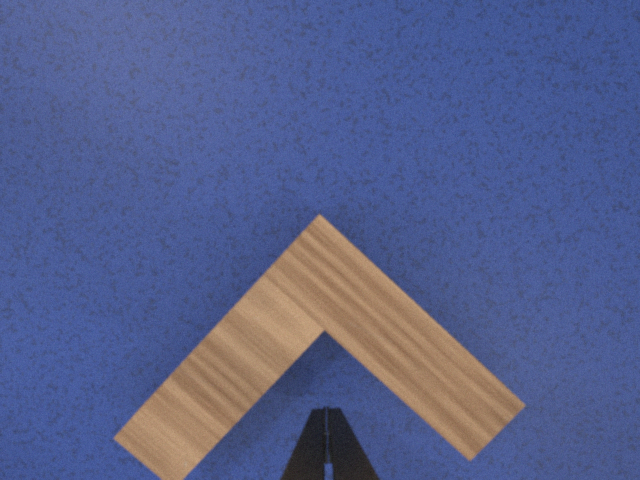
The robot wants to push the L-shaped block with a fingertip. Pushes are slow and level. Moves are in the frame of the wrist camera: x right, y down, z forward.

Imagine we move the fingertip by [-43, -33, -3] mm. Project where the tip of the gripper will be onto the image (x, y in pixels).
[213, 337]

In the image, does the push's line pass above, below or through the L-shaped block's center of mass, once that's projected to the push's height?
Below it

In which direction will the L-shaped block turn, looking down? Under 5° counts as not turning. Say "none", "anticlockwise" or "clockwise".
clockwise

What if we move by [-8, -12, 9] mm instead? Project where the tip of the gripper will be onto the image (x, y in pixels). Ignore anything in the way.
[306, 380]

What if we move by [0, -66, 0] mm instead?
[326, 251]

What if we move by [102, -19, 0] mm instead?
[588, 371]

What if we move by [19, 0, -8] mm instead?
[378, 429]
